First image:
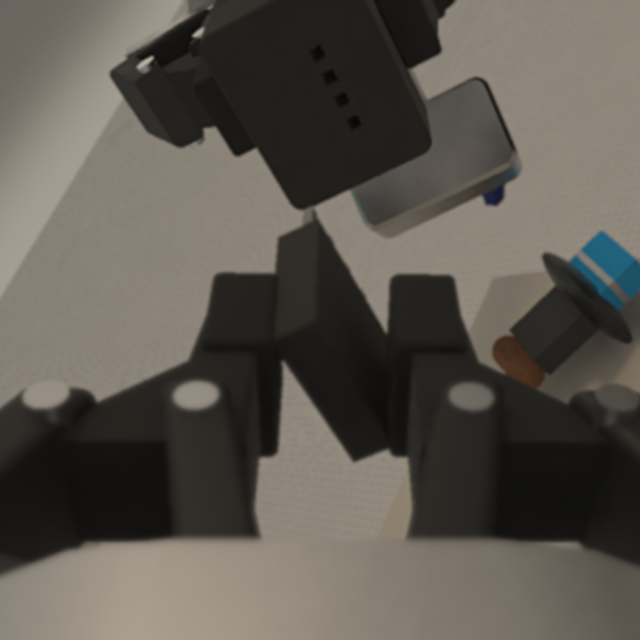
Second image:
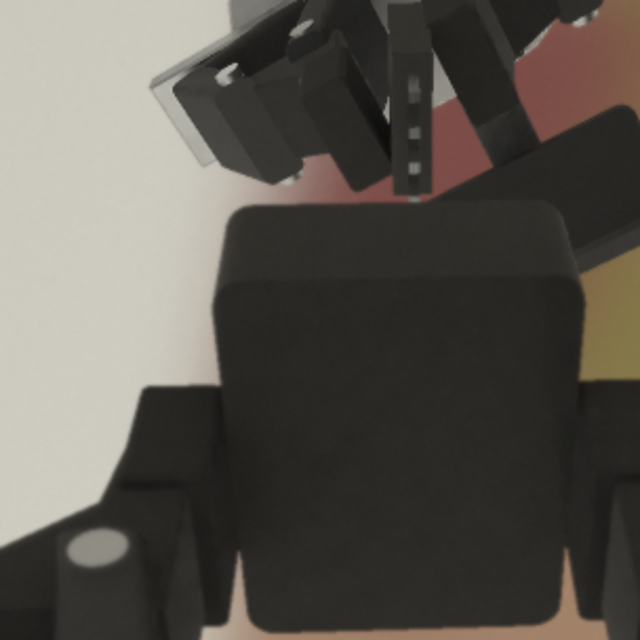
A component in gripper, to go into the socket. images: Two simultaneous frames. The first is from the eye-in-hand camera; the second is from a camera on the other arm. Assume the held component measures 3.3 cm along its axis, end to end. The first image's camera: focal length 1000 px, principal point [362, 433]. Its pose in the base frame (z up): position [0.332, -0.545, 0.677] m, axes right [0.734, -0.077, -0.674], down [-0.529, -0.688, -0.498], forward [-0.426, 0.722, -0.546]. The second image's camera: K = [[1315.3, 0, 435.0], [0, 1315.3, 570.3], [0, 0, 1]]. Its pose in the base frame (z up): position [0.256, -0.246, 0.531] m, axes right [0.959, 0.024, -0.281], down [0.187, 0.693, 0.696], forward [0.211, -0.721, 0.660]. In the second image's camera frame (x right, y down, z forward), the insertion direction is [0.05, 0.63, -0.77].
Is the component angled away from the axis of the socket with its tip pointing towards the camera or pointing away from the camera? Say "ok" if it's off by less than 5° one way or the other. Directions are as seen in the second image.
ok
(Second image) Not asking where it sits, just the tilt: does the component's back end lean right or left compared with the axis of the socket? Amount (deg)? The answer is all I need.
0°
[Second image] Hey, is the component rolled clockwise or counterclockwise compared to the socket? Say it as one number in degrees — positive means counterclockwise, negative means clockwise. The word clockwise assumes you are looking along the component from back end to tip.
0
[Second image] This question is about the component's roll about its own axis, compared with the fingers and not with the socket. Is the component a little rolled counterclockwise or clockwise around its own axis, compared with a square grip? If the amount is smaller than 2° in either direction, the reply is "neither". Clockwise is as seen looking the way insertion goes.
counterclockwise
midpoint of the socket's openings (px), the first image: [336, 89]
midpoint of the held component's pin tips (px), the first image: [335, 254]
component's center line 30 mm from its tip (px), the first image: [335, 379]
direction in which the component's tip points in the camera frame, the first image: [-0.02, -0.64, 0.76]
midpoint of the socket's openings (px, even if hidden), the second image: [435, 384]
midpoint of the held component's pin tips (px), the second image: [414, 150]
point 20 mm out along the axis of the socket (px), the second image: [426, 294]
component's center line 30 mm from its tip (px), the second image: [408, 78]
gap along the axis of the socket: 64.1 mm
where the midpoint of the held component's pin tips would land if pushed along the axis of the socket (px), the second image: [436, 386]
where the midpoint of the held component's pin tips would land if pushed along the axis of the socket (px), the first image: [336, 87]
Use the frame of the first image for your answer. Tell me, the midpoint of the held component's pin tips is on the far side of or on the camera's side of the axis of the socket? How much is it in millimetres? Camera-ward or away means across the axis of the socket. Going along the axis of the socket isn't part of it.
camera's side, 0.3 mm
